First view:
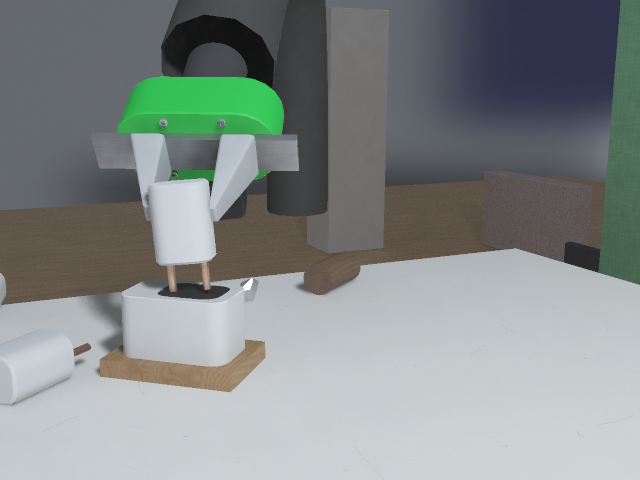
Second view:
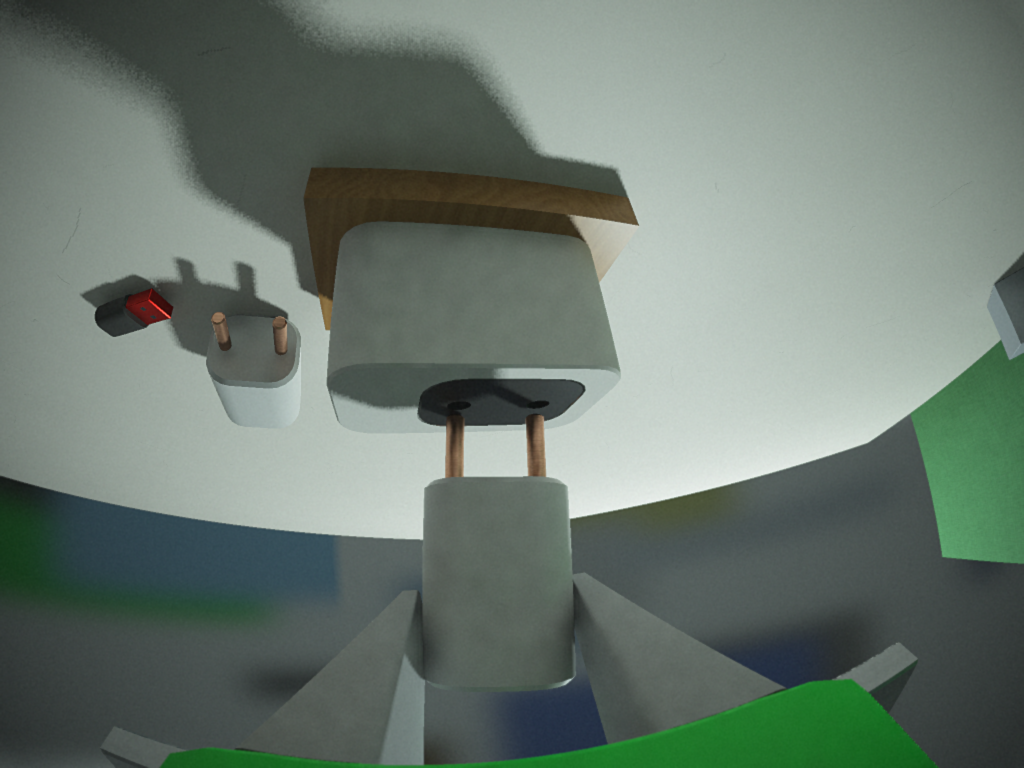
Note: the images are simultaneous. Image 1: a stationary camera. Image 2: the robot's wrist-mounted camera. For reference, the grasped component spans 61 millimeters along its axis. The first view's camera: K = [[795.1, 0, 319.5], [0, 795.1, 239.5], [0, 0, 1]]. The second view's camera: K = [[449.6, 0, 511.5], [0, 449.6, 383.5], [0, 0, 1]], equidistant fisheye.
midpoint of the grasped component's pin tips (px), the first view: (190, 290)
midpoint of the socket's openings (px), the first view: (193, 290)
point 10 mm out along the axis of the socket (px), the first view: (193, 273)
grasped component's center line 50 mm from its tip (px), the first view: (180, 202)
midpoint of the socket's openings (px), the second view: (499, 405)
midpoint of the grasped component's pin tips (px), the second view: (495, 416)
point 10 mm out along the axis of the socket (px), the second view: (504, 446)
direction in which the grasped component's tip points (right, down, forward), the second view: [-0.02, -0.91, 0.41]
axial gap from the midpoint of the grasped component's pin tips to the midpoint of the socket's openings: 0.0012 m
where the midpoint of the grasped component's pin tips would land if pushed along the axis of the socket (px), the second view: (494, 411)
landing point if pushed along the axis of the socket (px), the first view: (190, 292)
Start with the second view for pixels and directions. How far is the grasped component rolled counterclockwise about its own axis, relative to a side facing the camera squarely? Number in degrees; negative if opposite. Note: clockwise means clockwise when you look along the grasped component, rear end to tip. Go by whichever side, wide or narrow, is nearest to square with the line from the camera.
-1
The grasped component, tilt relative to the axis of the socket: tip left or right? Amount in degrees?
right, 5°
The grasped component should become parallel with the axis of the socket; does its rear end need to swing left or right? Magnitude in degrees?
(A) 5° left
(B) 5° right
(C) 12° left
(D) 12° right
B
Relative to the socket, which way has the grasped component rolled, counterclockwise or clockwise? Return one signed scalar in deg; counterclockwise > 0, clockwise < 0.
12
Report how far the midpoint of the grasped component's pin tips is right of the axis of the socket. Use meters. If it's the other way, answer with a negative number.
-0.0013
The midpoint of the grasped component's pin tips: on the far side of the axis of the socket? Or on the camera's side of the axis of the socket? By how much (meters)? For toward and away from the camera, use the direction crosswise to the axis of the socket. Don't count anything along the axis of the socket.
far side, 0.0041 m
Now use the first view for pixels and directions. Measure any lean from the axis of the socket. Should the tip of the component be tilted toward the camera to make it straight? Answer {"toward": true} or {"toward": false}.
{"toward": false}
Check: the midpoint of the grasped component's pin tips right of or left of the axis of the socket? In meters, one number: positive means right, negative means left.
-0.0020
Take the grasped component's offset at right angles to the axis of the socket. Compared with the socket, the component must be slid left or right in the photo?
Right
